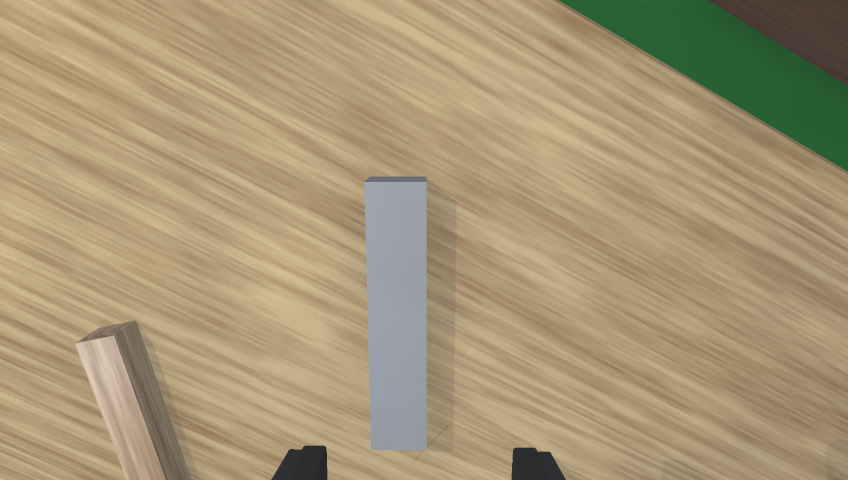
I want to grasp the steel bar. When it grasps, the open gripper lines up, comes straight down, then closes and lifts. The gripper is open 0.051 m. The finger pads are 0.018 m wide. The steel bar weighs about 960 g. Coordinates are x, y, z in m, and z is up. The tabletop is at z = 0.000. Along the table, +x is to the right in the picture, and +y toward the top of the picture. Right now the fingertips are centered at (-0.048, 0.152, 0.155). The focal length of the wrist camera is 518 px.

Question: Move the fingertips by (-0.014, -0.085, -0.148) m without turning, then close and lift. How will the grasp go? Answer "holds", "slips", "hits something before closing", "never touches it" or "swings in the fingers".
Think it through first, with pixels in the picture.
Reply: Open fingertips: (354, 437) and (440, 437)
Their height above the table: 0.007 m
Way in: clear.
The fingers overlap it by 0.021 m from their tips.
Width at the pads: 0.029 m
Once gripped, the pads press on it head-on.
Weight: about 960 g
Center of mass: (398, 314), 0.074 m horizontally from the middle of where it's gripped
That's more twist than the pads can resist.
Answer: swings in the fingers
